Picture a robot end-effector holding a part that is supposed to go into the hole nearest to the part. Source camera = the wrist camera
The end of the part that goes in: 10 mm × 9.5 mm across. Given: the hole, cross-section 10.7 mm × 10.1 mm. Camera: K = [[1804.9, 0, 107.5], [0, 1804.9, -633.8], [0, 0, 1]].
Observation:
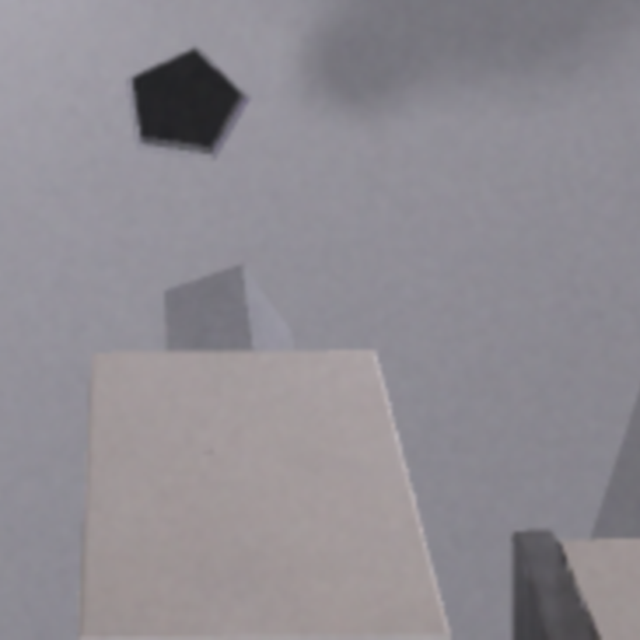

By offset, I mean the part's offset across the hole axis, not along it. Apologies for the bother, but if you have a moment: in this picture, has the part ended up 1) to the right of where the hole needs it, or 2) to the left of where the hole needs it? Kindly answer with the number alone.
1
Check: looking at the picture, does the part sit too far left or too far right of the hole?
Too far right
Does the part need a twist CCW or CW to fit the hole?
It needs a 7° twist CCW.
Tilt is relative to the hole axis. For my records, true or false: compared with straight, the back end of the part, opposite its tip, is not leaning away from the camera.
True
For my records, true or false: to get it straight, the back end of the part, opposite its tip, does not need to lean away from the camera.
False
